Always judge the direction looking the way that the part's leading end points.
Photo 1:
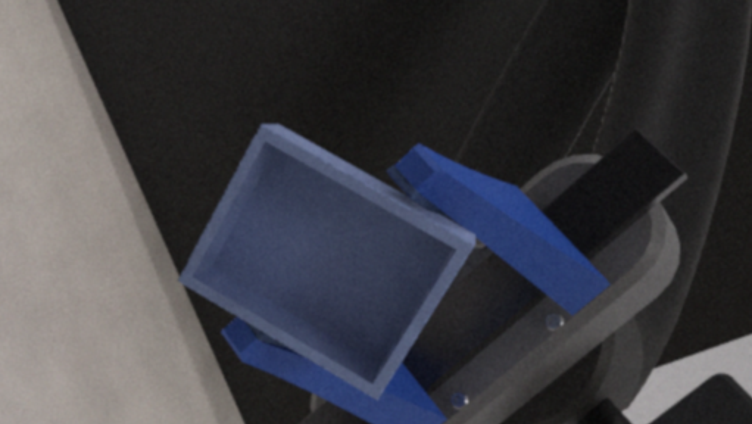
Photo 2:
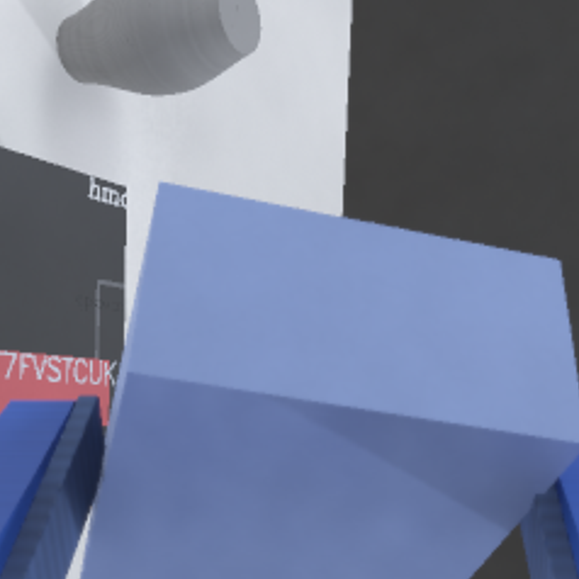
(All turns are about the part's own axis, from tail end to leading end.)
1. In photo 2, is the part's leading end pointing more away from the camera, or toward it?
away
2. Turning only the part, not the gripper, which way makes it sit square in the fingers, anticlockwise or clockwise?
anticlockwise
